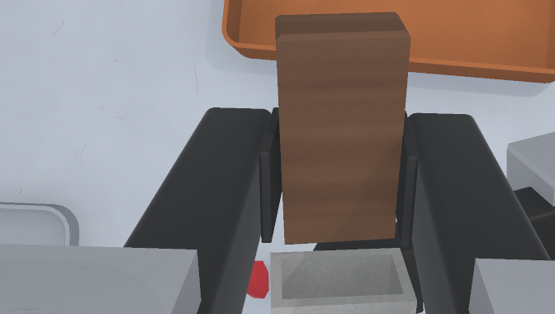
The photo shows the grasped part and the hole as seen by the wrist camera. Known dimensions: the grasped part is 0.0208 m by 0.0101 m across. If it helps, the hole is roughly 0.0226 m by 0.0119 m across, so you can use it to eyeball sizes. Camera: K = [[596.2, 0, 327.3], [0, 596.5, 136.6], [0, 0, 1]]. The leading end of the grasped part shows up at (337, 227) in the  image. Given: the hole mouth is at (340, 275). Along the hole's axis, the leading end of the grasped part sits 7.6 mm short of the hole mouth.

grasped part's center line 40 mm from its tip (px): (340, 34)
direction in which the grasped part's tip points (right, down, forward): [0.00, 0.85, 0.52]
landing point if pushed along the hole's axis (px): (335, 258)
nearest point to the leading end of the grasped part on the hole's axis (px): (341, 243)

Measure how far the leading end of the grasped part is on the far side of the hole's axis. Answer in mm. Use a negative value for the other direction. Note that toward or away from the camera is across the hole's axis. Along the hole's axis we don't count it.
5.2

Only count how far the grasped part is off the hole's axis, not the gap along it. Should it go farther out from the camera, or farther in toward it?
Farther in toward the camera, 5.2 mm.

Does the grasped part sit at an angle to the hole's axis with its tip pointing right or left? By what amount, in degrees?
right, 1 deg

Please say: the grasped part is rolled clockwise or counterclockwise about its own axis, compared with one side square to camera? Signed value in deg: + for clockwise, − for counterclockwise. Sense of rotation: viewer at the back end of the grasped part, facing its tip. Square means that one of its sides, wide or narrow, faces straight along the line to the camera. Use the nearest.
-7

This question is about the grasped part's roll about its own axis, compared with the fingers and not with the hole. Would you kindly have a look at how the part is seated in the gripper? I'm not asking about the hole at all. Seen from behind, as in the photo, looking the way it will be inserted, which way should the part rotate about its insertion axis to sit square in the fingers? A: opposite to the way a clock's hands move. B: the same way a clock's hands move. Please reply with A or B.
B

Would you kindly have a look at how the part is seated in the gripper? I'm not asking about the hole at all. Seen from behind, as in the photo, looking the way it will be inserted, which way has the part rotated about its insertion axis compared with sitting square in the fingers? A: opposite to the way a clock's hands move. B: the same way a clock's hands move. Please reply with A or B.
A

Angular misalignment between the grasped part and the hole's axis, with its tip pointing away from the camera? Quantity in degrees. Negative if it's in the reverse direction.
5
